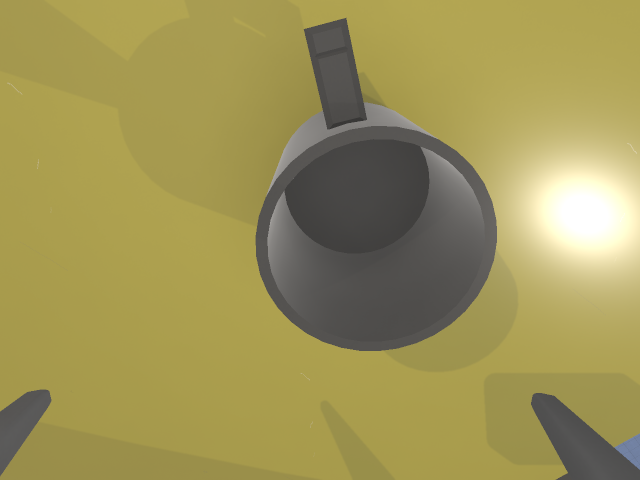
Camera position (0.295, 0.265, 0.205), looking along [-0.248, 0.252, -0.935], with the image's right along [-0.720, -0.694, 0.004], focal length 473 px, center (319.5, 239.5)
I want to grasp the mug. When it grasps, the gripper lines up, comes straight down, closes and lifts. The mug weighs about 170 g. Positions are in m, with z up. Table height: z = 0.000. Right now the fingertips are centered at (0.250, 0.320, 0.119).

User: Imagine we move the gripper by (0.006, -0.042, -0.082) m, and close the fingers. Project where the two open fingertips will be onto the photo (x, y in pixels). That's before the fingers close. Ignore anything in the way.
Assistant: (220, 166) and (519, 170)

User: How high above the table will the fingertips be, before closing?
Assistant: 0.037 m

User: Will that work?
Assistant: Yes.

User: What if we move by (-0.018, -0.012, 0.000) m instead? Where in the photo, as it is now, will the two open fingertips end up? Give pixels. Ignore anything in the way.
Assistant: (147, 410) and (620, 413)

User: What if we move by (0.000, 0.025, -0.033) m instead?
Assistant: (62, 372) and (419, 375)
